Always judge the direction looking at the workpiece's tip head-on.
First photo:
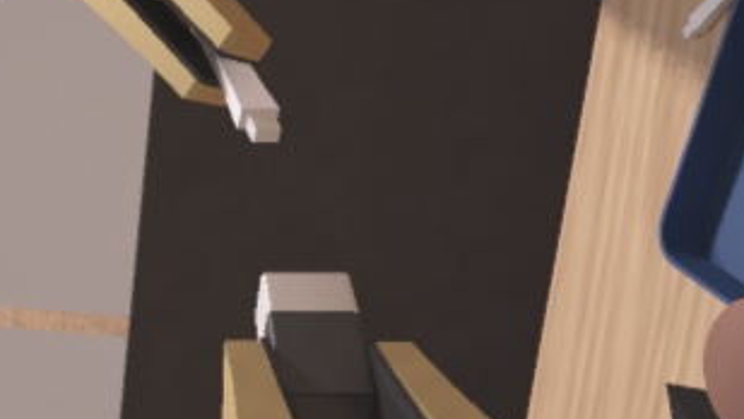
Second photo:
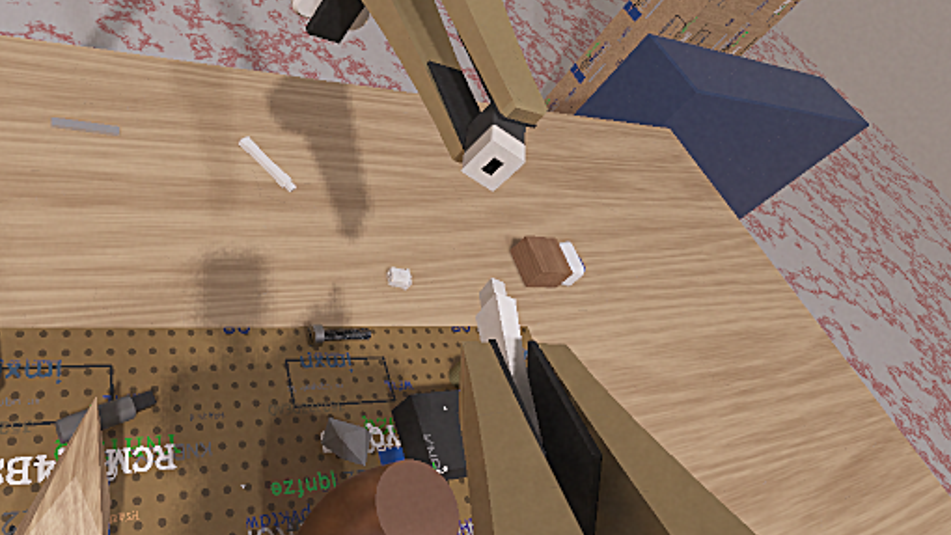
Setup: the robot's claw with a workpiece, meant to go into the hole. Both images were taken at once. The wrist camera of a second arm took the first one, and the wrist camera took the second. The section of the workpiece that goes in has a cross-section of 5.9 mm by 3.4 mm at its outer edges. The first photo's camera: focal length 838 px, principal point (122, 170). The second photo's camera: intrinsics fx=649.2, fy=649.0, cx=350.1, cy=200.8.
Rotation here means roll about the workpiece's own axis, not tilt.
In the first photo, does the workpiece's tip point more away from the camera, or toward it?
Toward

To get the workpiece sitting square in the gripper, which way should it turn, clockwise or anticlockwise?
Clockwise

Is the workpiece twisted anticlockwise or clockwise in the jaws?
Anticlockwise
